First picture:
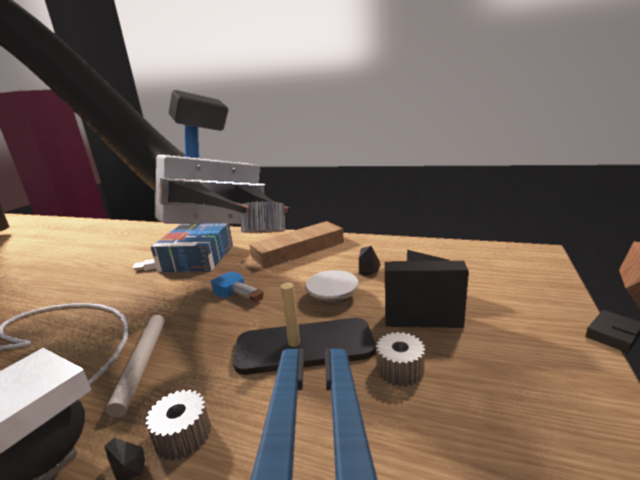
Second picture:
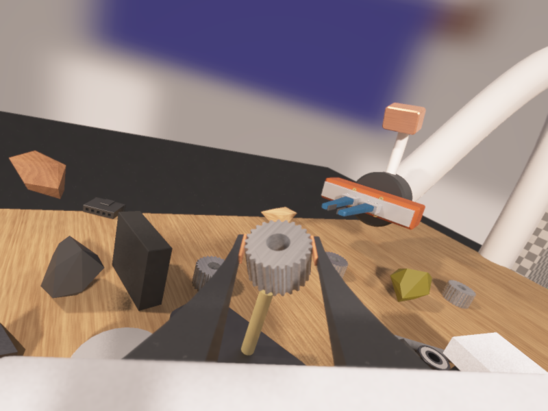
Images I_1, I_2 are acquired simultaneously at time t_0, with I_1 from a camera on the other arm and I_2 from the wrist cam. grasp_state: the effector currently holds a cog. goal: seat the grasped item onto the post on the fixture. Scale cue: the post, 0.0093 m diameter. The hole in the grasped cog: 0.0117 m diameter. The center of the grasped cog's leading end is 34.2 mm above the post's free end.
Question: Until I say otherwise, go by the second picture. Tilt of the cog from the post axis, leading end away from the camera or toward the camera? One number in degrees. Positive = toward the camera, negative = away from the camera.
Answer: -22
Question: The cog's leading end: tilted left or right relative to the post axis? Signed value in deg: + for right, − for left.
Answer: +13
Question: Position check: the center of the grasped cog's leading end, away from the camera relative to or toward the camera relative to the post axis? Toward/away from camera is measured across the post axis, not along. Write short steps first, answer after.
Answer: The second picture: leading end at (279, 269), post at (267, 290)
The first picture: leading end at (263, 231), post at (287, 285)
Let g be the gap along the axis, d the offset away from the second picture's camera, and s the offset to the right in the second picture
s ≈ 2.6 mm
In the second picture it looks 12.1 mm out along the axis: 0.83 g + 0.56 d = 12.1
In the first picture it looks 42.4 mm out along the axis: 0.88 g - 0.45 d - 0.17 s = 42.4
Solving: g = 34.0 mm, d = -28.8 mm
=> Toward
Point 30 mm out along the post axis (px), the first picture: (282, 247)
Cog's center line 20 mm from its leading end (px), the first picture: (262, 205)
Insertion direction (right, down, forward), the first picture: [0.08, 0.92, 0.39]
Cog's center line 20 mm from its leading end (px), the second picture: (278, 242)
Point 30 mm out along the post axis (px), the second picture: (280, 251)
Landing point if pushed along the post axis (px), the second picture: (261, 320)
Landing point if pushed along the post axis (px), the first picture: (269, 272)
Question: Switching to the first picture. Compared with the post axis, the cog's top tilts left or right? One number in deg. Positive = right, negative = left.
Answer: +6
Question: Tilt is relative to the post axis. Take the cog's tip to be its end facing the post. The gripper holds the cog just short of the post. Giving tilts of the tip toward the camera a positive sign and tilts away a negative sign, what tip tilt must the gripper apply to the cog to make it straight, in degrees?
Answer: -25°
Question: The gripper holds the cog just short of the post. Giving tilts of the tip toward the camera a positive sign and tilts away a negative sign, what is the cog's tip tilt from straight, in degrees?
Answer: +25°
